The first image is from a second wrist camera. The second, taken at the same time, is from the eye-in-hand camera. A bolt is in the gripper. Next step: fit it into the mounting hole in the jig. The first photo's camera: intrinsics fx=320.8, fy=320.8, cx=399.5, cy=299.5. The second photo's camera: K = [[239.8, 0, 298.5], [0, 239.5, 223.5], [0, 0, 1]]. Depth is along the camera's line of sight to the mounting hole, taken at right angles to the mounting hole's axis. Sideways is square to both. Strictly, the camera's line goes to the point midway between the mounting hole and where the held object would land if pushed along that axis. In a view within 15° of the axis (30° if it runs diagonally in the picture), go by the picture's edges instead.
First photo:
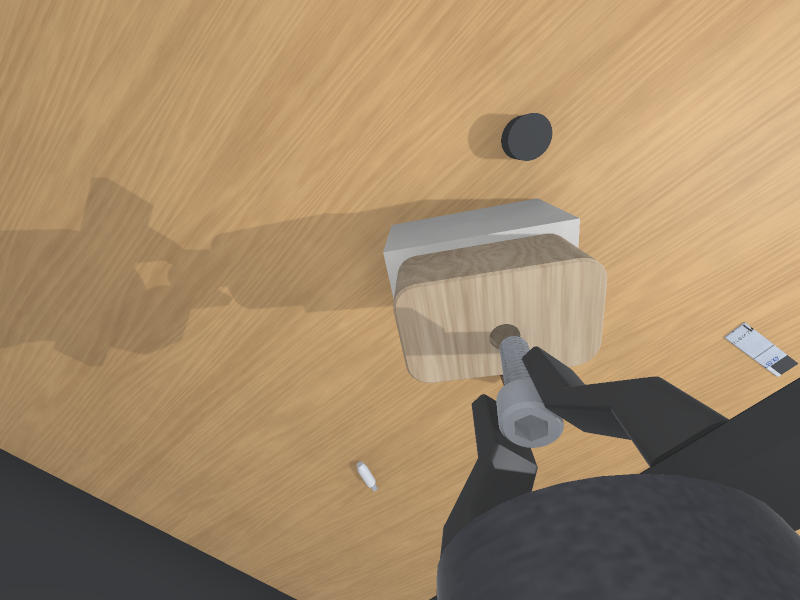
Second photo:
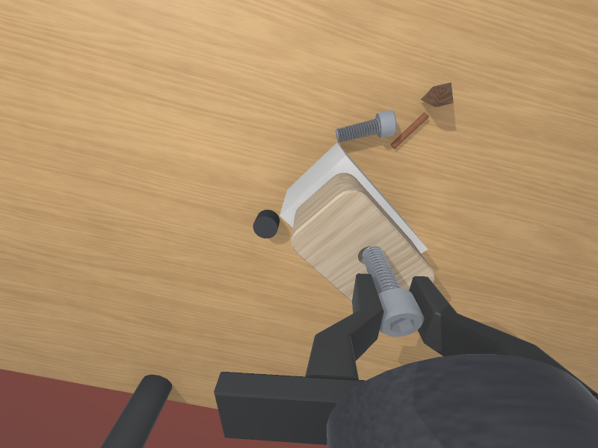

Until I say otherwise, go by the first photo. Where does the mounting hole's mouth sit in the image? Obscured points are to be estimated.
[504, 337]

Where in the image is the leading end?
[513, 347]

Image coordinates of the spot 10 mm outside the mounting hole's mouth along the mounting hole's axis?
[510, 350]

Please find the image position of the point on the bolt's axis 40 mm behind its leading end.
[528, 417]

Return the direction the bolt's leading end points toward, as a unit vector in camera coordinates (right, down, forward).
[0.20, -0.42, 0.89]

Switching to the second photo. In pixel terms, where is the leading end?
[372, 253]

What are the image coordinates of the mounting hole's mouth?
[369, 255]

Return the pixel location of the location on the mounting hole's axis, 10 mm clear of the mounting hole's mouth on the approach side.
[373, 266]

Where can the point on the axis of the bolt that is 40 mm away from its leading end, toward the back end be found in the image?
[398, 316]

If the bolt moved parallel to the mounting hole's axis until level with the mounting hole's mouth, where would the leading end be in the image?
[370, 250]

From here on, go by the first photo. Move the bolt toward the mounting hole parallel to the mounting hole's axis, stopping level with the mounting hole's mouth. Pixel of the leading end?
[511, 342]

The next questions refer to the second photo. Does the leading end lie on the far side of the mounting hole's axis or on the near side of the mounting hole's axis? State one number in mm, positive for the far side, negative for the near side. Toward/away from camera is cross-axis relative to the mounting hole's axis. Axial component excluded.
-4

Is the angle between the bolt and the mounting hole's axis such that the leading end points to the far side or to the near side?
near side

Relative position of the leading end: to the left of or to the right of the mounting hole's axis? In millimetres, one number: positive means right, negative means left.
2
